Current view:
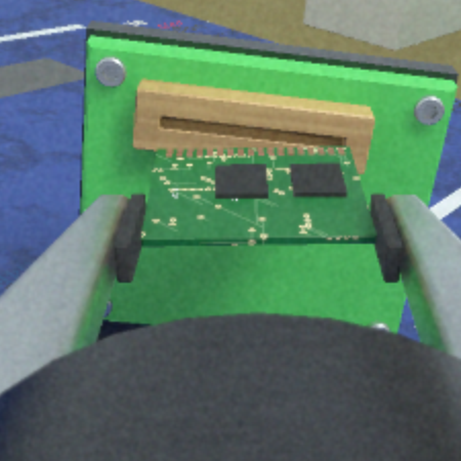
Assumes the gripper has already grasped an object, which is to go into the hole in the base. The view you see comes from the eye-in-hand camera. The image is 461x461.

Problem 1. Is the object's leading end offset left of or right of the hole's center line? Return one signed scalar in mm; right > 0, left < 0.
0.0

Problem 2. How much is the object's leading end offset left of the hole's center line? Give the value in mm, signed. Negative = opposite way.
0.0

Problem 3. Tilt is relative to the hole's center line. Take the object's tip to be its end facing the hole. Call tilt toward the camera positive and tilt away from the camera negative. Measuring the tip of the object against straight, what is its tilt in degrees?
+3°

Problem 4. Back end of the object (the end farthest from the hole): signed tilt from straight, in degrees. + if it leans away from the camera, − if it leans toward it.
3°

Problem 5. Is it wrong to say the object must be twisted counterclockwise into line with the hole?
Yes

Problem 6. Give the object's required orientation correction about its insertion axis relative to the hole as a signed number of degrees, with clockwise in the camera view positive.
7°

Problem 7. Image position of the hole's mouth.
(253, 133)

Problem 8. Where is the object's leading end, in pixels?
(253, 150)

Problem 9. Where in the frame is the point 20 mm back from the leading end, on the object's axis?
(256, 196)

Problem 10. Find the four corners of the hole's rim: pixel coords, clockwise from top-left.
(160, 116), (346, 138), (344, 149), (159, 128)

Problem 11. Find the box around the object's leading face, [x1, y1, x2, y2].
[157, 146, 349, 155]

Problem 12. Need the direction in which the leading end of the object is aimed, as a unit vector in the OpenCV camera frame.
[-0.03, -0.49, 0.87]

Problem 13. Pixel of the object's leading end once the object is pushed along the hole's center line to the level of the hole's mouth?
(253, 132)
